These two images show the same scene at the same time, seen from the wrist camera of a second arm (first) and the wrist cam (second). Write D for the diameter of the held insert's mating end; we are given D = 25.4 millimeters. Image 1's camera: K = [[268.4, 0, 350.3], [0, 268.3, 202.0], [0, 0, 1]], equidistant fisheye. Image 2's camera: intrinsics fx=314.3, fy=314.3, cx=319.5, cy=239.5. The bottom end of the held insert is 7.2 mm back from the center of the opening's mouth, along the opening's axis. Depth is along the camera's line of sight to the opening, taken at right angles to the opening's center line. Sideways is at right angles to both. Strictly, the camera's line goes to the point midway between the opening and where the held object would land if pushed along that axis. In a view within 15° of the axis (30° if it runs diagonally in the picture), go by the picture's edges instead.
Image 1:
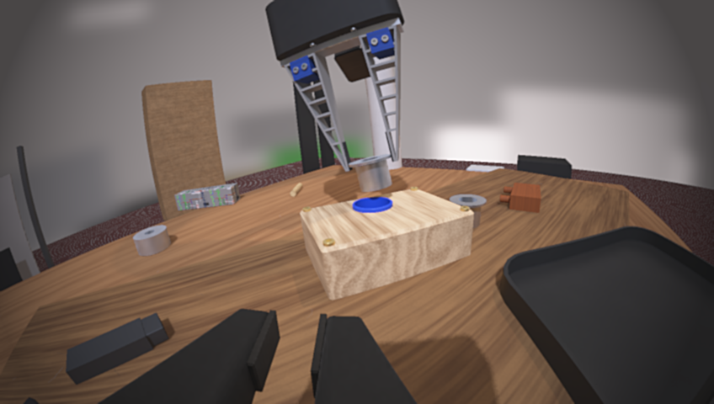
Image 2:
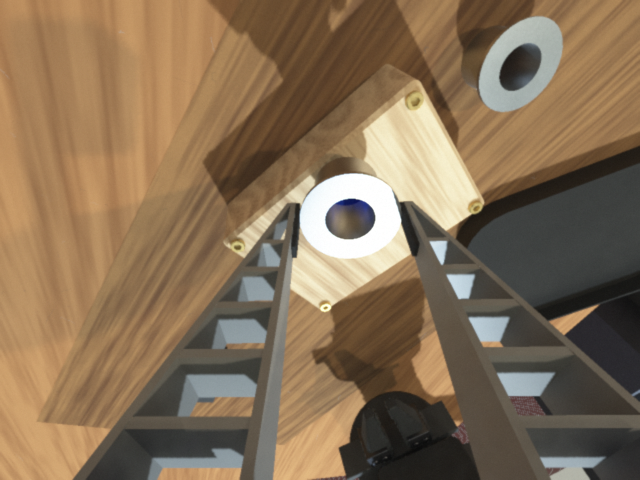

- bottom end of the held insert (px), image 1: (376, 187)
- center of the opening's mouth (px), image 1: (372, 202)
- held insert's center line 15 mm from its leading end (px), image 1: (372, 168)
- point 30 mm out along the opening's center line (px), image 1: (369, 162)
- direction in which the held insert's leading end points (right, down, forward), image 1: [0.25, 0.94, 0.23]
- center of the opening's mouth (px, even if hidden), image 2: (342, 214)
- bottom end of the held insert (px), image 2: (346, 187)
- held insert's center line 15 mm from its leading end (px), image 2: (348, 207)
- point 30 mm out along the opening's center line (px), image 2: (359, 258)
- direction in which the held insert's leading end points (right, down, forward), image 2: [0.01, -0.62, 0.78]
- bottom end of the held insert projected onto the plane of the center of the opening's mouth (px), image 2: (342, 178)
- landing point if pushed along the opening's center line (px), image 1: (377, 195)
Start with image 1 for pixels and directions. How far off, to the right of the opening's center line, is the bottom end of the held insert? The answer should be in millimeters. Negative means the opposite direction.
4.0
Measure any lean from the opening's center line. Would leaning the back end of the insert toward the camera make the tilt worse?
No
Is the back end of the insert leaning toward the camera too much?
No
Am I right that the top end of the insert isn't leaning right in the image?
Yes
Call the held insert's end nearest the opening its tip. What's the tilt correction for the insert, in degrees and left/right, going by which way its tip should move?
9° left
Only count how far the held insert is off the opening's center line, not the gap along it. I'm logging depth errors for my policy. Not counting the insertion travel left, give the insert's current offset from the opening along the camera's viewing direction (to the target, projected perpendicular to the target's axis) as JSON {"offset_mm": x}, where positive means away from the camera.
{"offset_mm": 17.4}
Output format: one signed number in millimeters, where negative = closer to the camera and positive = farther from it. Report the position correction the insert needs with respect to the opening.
-17.4
